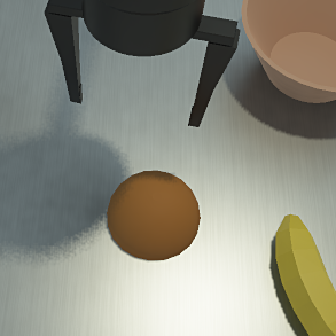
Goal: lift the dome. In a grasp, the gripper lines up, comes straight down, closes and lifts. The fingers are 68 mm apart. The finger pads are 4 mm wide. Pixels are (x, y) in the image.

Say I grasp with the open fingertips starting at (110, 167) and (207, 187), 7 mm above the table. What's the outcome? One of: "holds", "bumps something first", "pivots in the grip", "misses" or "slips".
slips
